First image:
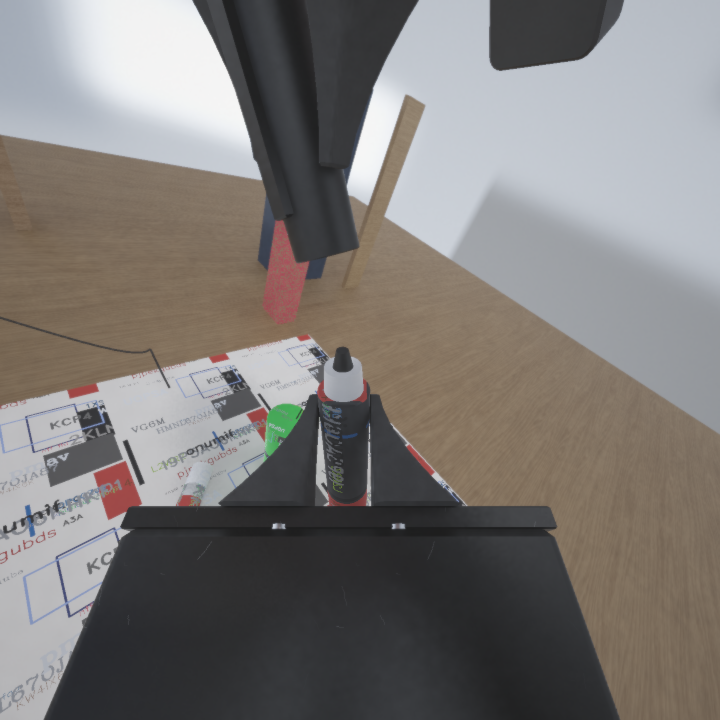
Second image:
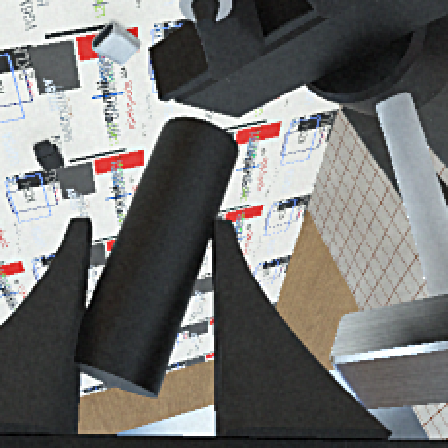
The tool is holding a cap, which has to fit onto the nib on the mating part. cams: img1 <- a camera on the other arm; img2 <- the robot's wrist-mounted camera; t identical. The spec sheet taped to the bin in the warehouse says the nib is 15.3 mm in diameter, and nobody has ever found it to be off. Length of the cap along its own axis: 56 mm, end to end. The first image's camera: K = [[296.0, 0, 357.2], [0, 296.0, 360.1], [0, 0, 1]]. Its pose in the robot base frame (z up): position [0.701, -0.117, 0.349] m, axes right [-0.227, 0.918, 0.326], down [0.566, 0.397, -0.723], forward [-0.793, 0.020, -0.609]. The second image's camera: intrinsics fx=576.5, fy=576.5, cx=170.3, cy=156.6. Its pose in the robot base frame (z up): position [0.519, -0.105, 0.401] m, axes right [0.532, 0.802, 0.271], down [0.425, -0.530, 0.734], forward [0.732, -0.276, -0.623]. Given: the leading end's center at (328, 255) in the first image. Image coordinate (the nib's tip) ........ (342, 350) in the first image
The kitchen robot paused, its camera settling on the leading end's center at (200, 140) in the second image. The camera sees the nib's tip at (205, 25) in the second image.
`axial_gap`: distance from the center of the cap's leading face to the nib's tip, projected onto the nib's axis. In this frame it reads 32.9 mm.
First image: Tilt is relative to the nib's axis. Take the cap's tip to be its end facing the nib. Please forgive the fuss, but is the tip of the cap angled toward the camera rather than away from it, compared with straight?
Yes
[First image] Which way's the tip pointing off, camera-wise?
Toward the camera.
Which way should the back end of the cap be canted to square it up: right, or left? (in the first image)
It should be canted right.
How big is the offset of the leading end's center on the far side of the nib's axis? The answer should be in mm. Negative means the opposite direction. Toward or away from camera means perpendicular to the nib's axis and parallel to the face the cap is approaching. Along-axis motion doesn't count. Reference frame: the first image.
-0.4
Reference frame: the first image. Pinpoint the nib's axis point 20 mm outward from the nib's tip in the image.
(340, 296)
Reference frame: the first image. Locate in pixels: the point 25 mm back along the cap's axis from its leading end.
(302, 154)
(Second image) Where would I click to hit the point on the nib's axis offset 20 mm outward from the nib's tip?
(207, 88)
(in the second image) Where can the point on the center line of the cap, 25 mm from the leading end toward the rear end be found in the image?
(164, 235)
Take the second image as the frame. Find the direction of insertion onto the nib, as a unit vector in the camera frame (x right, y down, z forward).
[0.01, -0.87, 0.49]
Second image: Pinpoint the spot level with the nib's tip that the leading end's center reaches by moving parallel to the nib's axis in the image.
(198, 32)
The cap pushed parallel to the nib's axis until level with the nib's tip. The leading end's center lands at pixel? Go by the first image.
(333, 351)
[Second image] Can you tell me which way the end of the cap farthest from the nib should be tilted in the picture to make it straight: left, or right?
Right
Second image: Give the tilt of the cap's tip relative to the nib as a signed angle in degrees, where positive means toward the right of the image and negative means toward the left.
+18°
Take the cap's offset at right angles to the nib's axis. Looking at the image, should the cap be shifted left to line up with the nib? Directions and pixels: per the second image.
No
